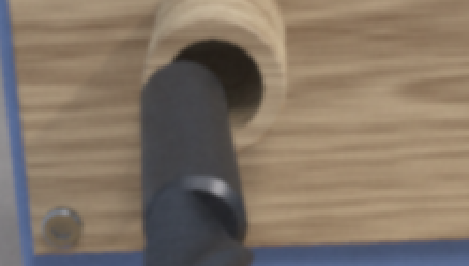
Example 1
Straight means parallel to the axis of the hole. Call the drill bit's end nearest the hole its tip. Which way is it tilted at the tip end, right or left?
left
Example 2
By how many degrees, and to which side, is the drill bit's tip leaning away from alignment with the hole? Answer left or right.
5 degrees, left
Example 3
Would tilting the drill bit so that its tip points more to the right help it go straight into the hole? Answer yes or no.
yes
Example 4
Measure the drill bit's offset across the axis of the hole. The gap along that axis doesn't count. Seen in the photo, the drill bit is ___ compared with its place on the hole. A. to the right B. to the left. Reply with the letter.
B
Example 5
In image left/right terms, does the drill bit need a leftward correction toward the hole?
No
